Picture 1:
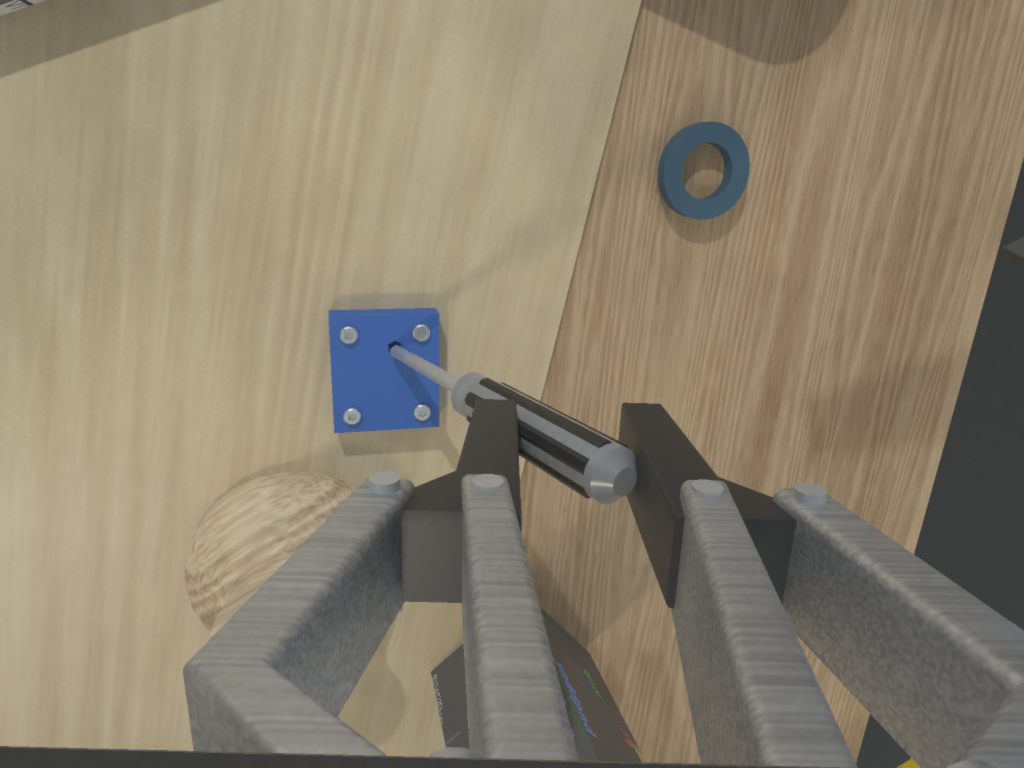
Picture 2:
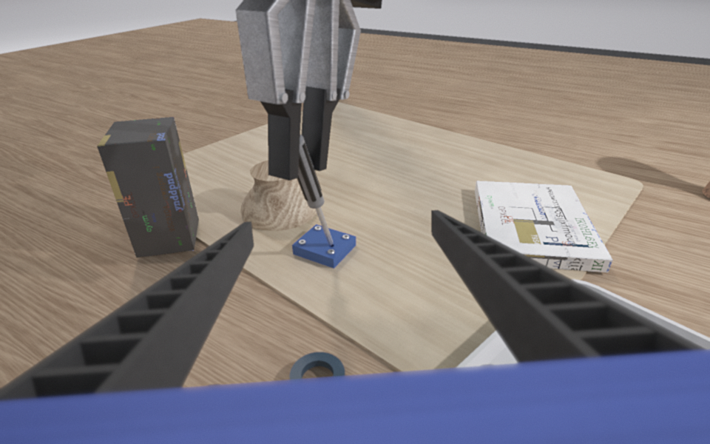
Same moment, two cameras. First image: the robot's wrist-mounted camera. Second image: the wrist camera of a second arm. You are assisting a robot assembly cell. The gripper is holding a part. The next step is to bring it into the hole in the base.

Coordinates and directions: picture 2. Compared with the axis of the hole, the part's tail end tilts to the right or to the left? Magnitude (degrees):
Left, 11°
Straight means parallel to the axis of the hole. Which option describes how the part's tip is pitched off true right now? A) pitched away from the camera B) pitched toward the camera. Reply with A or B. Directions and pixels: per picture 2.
A
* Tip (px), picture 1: (395, 351)
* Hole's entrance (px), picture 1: (395, 347)
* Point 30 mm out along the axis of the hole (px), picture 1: (405, 378)
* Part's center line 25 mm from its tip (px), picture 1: (434, 373)
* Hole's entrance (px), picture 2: (331, 245)
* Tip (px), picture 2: (330, 243)
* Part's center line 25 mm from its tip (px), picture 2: (322, 221)
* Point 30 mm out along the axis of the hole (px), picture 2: (329, 210)
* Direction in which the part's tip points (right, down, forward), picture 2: [0.18, 0.64, 0.75]
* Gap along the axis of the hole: 1.9 mm
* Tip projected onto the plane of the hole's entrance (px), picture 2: (330, 245)
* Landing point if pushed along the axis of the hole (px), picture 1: (395, 349)
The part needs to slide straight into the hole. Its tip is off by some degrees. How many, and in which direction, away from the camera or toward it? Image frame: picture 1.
6 degrees, toward the camera.
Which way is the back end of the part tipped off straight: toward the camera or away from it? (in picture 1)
The back end is tipped away from the camera.
